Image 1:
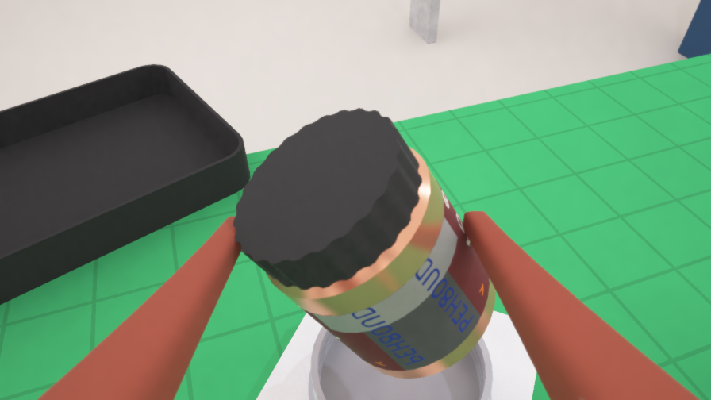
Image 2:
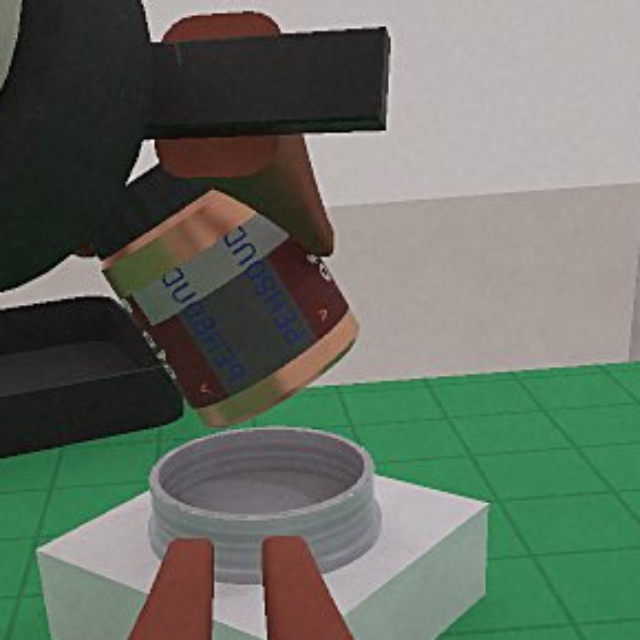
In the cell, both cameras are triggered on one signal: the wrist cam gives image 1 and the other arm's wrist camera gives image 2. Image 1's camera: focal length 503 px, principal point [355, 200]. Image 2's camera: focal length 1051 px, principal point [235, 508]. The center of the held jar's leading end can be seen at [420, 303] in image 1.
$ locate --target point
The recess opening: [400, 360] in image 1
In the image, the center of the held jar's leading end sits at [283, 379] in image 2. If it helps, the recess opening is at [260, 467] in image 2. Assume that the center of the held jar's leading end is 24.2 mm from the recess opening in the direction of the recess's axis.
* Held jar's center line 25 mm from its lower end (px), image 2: [235, 302]
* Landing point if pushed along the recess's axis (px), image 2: [287, 459]
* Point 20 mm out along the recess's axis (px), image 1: [403, 329]
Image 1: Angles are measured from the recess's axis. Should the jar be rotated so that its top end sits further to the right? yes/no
yes
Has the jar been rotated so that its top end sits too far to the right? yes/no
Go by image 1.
no
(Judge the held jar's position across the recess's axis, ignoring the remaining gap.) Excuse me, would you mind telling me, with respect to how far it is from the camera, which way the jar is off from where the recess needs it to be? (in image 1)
Too far from the camera
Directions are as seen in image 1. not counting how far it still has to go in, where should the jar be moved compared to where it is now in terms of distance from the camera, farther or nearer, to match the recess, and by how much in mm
nearer, 8 mm
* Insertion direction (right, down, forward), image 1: [0.02, 0.73, 0.68]
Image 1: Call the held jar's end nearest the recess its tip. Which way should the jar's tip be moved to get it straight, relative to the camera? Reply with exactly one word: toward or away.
toward
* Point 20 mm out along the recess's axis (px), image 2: [256, 401]
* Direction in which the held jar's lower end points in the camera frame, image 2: [0.53, 0.80, 0.28]
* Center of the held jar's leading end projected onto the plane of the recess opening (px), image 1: [416, 343]
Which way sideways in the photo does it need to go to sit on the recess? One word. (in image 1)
left
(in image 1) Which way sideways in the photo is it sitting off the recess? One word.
right
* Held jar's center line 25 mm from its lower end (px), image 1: [386, 264]
